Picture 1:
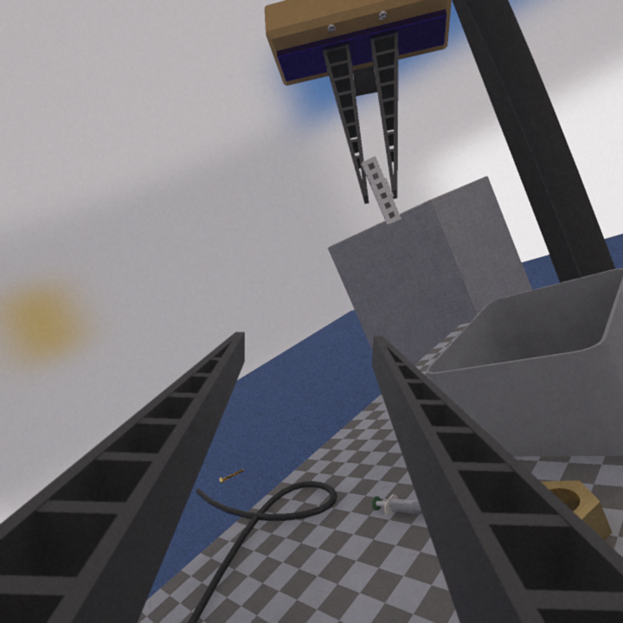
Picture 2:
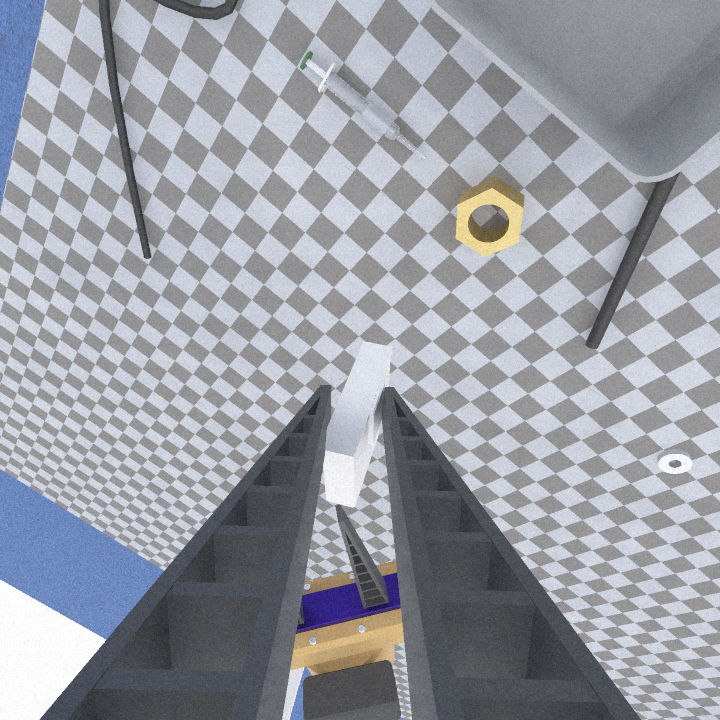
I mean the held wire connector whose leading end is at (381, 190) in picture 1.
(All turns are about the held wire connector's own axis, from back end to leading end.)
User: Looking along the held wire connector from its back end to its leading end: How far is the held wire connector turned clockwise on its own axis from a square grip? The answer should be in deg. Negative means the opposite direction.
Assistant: +15
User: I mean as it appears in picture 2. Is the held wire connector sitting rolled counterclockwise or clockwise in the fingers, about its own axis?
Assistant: clockwise
